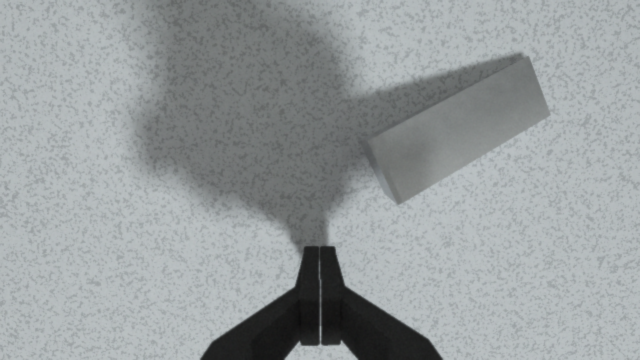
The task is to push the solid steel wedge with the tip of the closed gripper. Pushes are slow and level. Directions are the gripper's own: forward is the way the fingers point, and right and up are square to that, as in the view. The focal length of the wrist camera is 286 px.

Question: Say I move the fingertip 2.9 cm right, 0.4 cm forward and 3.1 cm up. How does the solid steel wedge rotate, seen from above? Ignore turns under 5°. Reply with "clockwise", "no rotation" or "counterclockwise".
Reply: no rotation
